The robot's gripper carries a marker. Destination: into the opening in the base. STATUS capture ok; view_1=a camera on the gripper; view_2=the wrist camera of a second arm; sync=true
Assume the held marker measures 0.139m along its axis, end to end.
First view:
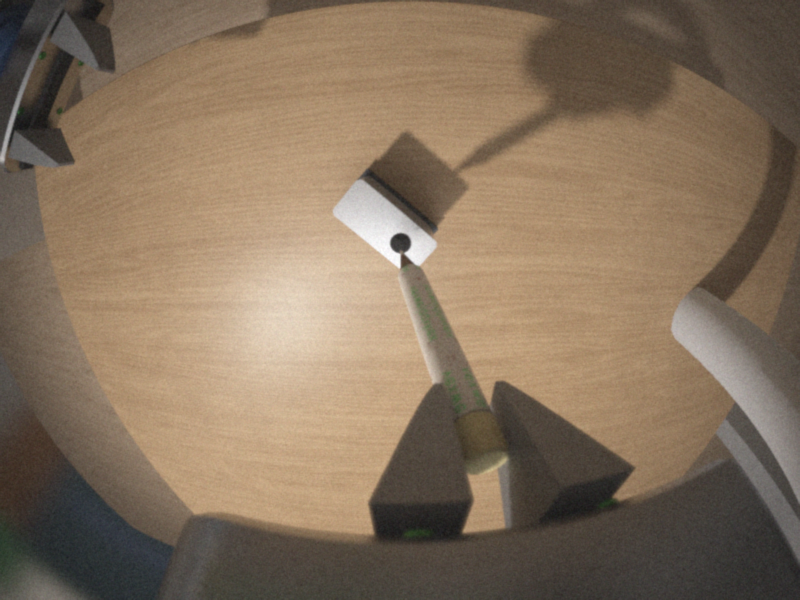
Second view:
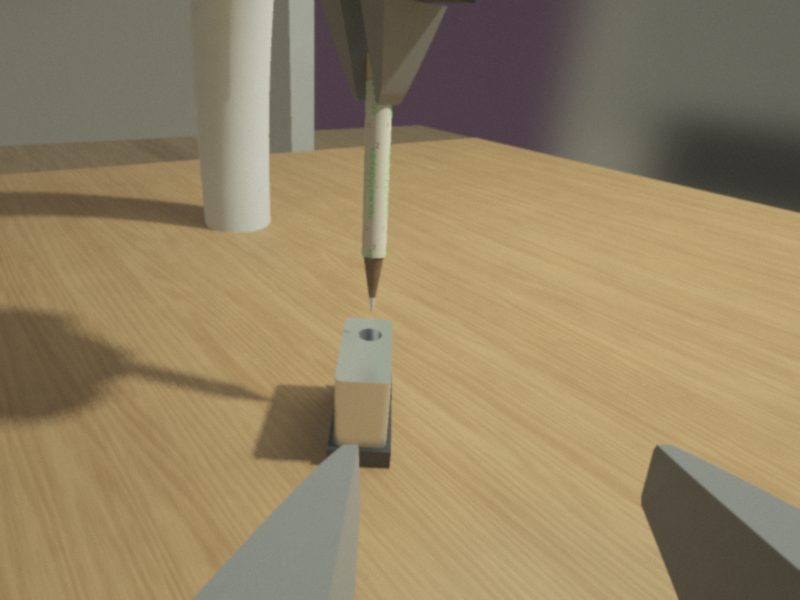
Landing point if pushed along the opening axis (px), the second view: (370, 333)
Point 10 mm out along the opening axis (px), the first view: (400, 247)
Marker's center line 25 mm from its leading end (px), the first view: (408, 269)
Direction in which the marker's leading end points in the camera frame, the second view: [-0.05, 0.96, 0.27]
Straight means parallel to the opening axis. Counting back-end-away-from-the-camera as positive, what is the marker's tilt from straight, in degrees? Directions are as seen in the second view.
11.6 degrees
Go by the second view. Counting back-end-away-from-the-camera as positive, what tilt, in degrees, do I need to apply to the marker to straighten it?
-11.6 degrees
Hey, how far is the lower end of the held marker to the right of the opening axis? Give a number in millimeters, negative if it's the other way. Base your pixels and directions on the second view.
0.3
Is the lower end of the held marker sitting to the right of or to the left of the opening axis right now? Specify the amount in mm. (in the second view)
0.3 mm right
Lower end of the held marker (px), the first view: (401, 251)
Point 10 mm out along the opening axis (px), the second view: (370, 320)
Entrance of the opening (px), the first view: (400, 243)
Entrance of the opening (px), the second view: (369, 334)
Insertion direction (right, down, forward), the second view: [-0.08, 0.89, 0.45]
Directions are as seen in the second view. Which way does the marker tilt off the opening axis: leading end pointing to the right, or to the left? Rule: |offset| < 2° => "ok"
ok
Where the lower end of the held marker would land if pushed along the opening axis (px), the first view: (401, 244)
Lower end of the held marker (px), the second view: (371, 310)
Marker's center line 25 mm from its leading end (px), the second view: (373, 269)
